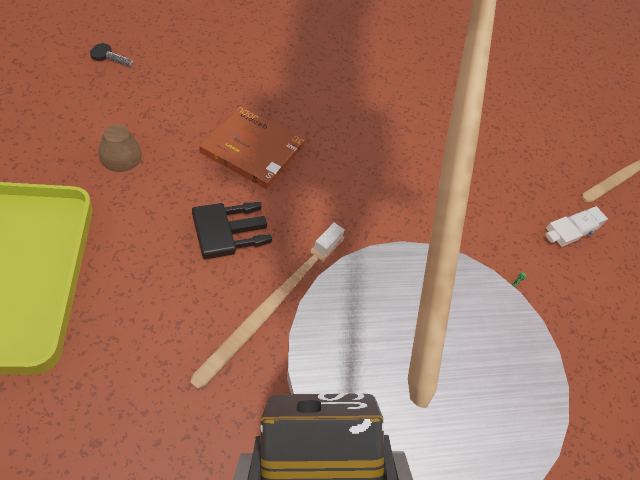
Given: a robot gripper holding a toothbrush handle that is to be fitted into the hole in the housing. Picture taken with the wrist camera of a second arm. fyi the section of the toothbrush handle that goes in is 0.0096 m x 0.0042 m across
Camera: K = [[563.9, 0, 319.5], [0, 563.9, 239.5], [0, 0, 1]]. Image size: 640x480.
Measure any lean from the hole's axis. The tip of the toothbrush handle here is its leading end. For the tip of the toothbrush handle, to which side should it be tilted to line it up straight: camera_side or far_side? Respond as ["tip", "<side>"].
["tip", "camera_side"]
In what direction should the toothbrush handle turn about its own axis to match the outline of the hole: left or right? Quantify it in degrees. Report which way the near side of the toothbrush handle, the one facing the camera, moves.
left, 11°
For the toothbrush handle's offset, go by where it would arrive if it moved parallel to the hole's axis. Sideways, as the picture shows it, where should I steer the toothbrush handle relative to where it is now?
Further left
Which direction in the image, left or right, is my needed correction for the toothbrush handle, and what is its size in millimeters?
Left, 23.3 mm
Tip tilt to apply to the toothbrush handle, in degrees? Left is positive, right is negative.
-10°
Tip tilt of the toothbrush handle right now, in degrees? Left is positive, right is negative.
+10°
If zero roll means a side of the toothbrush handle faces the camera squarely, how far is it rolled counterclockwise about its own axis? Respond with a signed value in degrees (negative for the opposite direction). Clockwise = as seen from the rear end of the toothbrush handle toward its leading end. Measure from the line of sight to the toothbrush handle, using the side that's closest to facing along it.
23
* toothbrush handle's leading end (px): (418, 402)
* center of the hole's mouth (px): (309, 406)
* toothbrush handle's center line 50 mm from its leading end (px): (456, 168)
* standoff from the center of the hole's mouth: 0.7 mm
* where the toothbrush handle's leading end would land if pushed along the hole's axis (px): (418, 406)
